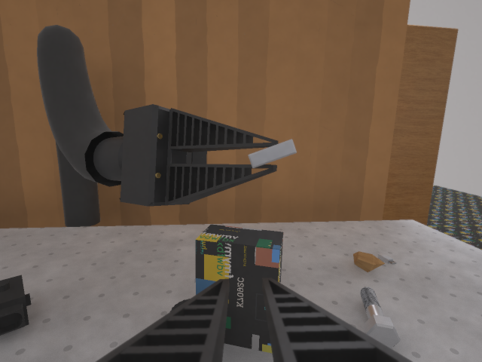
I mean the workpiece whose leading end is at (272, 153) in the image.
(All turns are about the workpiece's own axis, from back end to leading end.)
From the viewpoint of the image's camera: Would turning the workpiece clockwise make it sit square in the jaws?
Yes

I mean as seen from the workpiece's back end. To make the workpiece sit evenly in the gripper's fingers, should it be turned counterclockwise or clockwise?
Counterclockwise
